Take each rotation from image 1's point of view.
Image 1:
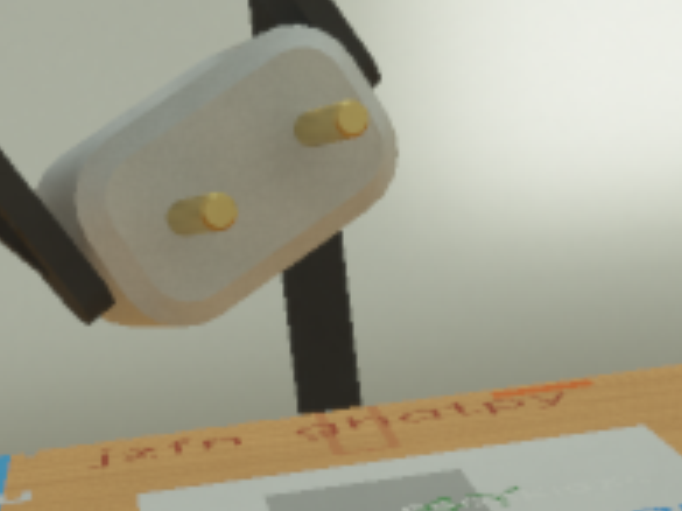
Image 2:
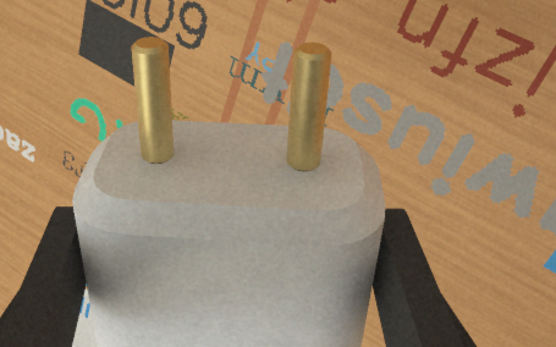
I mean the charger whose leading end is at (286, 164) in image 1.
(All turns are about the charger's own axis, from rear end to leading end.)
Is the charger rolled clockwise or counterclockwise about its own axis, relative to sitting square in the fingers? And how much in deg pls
4.6 deg clockwise
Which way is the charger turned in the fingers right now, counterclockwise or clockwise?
clockwise
